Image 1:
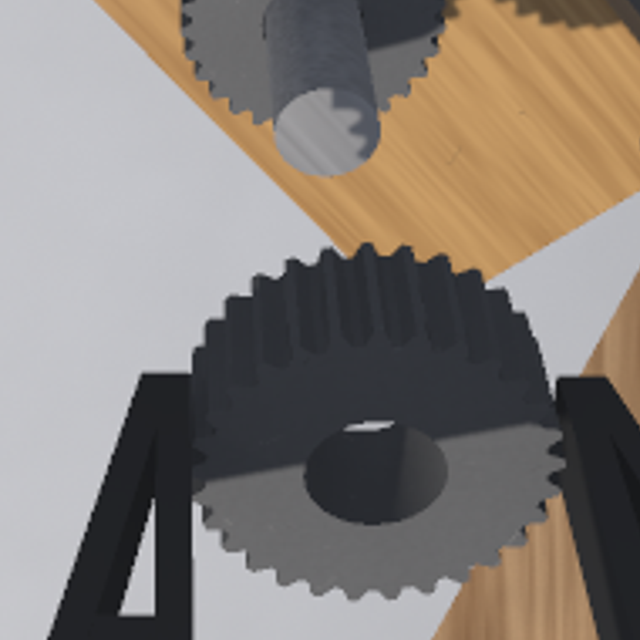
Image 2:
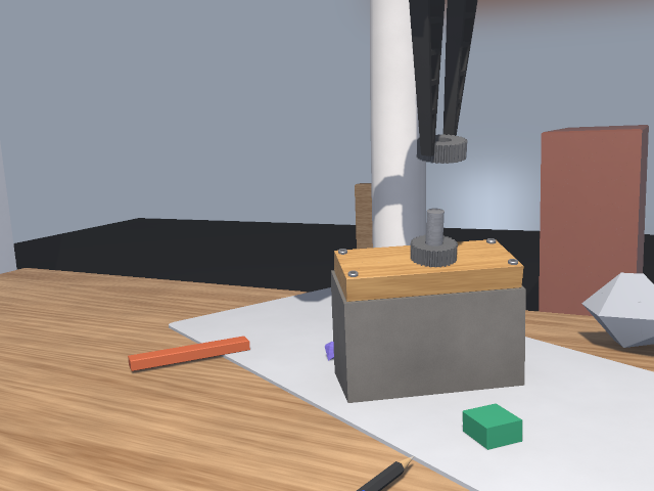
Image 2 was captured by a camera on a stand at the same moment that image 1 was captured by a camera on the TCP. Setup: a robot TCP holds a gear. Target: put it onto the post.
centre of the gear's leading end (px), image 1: [364, 381]
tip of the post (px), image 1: [327, 133]
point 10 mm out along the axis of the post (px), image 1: [334, 186]
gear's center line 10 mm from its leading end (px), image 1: [373, 458]
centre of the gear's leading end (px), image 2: [441, 157]
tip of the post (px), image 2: [435, 210]
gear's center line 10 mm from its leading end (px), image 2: [442, 142]
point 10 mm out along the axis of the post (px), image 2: [436, 197]
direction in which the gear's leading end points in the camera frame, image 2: [0.02, 0.93, 0.38]
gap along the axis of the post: 38 mm
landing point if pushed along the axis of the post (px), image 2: [438, 211]
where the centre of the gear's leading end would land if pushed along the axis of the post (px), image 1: [332, 147]

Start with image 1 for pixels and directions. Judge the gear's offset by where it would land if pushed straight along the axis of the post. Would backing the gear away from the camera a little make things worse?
Yes

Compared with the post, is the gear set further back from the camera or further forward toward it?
Further back

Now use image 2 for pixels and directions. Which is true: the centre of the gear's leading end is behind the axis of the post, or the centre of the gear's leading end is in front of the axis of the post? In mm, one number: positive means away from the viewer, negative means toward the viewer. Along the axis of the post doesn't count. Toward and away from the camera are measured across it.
0
